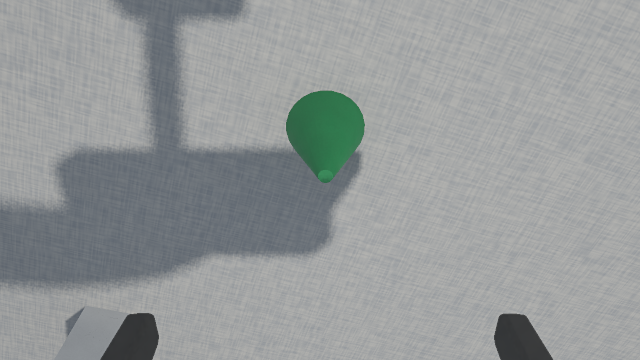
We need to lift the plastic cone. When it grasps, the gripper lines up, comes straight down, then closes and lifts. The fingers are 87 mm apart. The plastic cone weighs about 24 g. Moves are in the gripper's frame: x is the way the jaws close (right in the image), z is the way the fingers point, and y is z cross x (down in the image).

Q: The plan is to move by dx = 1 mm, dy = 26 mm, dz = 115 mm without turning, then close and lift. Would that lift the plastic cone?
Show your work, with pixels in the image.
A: Open fingertips: (237, 186) and (416, 185)
Their height above the table: 30 mm
Way in: clear.
Between the pads: nothing. They close 1 mm to the side of it.
Answer: No.

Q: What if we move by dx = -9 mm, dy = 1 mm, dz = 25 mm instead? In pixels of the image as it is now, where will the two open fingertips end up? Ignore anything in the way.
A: (153, 266) and (442, 266)

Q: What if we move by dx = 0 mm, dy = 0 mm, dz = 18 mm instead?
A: (175, 278) and (476, 278)

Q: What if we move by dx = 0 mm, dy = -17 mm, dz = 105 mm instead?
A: (223, 110) and (428, 110)

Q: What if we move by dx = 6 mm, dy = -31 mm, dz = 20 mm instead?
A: (181, 182) and (515, 181)

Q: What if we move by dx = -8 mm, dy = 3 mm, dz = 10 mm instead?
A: (141, 305) and (454, 305)
